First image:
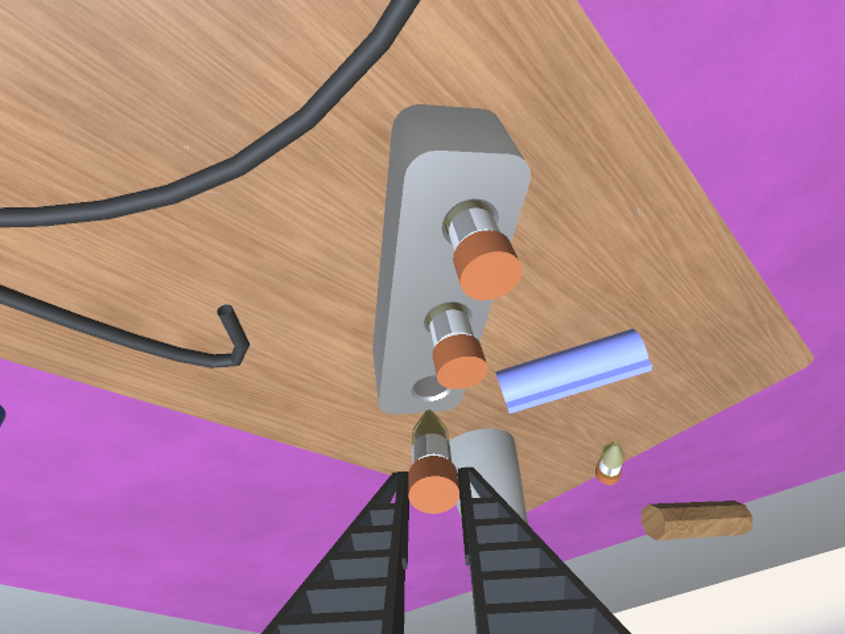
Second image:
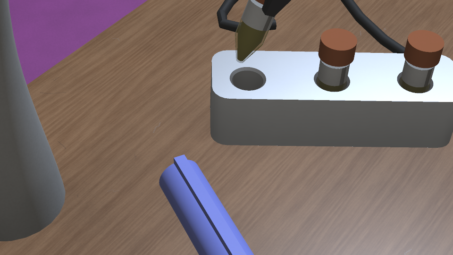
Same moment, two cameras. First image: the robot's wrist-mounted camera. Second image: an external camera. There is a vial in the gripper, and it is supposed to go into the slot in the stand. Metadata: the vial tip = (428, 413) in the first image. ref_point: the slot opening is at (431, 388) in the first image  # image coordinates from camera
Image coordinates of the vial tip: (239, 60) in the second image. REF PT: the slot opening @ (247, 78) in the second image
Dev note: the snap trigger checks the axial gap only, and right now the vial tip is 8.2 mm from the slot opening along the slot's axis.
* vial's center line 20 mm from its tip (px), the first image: (431, 450)
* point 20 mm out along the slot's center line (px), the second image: (250, 42)
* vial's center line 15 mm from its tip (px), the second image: (252, 31)
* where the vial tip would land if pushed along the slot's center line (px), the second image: (238, 75)
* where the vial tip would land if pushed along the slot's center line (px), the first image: (425, 395)
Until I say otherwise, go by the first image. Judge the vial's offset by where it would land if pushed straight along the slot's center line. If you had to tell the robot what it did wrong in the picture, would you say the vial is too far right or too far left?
I'd say it's too far left.
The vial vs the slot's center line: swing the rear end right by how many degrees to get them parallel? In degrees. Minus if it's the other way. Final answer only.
4
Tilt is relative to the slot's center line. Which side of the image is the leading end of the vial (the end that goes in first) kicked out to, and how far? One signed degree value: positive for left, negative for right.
-4°
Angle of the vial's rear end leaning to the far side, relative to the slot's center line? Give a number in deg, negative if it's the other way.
-20
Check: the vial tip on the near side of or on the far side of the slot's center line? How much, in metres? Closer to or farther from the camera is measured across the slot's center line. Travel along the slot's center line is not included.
0.0034 m to the far side
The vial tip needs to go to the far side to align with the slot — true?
no
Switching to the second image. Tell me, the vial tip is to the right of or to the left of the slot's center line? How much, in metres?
0.0042 m left
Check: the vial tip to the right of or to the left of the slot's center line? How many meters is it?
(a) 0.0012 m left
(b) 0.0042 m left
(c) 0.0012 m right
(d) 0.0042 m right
b
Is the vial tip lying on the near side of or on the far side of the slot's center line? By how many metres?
0.0016 m to the far side
